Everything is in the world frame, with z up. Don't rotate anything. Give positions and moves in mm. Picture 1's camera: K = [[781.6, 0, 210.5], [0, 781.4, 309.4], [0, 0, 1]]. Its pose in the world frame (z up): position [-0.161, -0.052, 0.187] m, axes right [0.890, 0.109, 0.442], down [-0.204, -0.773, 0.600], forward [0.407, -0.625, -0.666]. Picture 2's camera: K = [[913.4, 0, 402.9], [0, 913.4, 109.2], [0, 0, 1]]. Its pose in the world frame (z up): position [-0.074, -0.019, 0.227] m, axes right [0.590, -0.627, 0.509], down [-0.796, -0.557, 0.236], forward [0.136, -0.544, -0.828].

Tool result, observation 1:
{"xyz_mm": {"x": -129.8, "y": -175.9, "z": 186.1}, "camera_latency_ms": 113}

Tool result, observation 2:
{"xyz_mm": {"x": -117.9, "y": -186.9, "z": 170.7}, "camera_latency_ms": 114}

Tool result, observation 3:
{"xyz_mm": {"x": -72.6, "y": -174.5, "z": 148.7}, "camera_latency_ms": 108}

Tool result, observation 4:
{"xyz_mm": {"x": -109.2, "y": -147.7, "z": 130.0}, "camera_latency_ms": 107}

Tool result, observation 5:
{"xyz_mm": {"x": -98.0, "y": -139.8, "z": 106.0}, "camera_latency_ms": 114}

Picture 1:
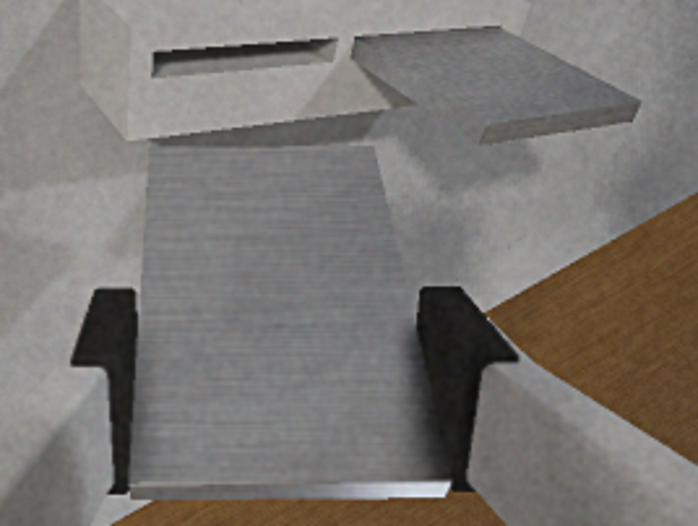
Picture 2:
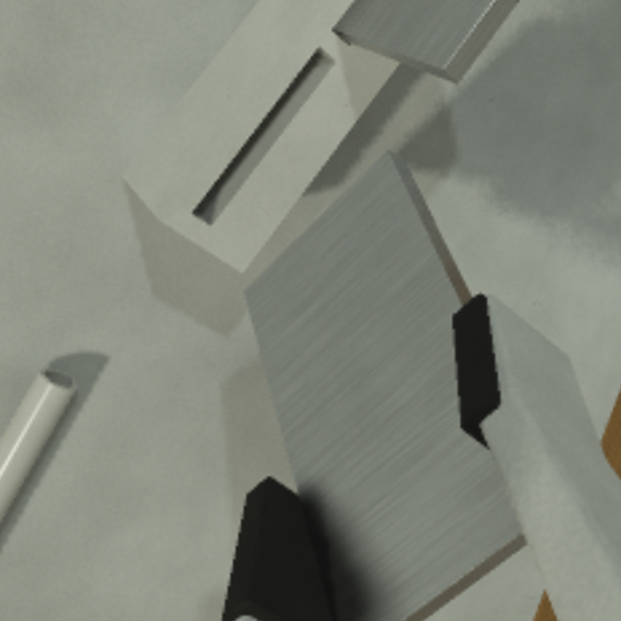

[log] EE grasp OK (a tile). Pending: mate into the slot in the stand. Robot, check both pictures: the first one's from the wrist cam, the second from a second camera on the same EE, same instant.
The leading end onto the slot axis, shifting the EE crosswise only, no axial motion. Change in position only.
{"x": 8.7, "y": 11.0, "z": 0.0}
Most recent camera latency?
114 ms
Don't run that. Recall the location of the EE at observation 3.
{"x": -72.6, "y": -174.5, "z": 148.7}
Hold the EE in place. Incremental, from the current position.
{"x": 0.0, "y": 0.0, "z": 0.0}
